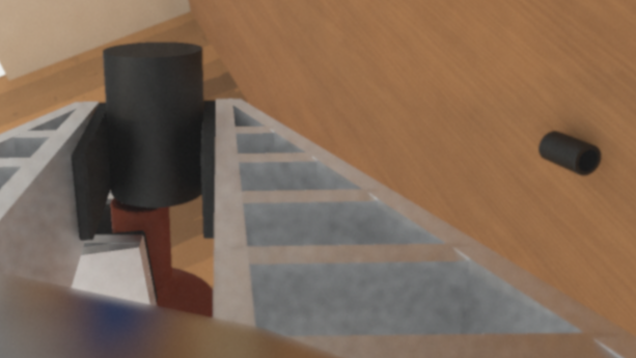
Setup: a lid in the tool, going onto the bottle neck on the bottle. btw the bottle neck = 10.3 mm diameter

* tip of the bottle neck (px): (139, 199)
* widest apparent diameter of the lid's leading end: 94 px
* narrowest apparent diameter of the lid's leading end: 34 px
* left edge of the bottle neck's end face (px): (110, 201)
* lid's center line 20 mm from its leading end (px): (153, 75)
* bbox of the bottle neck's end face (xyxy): [110, 188, 169, 212]
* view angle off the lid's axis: 69.1°
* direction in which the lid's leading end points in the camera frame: [0.02, 0.96, 0.27]
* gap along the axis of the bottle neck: 3 mm
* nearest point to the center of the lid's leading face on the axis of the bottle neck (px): (139, 185)
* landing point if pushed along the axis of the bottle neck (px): (159, 205)
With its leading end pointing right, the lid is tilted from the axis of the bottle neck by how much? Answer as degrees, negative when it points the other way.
-0.5
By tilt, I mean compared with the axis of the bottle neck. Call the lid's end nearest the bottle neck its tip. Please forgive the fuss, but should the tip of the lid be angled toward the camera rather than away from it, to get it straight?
No
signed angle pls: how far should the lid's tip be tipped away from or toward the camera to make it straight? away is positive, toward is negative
+2.3°
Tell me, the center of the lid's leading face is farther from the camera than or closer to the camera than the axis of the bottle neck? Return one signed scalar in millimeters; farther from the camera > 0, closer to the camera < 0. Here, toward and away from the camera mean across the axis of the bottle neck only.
-3
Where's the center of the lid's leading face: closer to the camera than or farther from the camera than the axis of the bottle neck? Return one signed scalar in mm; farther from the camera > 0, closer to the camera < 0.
-3
